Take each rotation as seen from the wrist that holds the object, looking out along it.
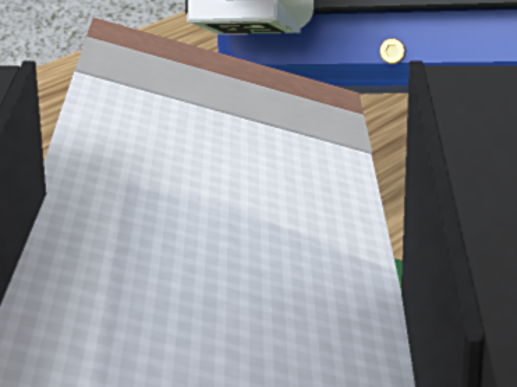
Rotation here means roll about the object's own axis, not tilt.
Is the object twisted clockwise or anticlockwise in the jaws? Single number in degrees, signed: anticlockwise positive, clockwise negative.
-18

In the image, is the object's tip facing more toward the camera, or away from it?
Away
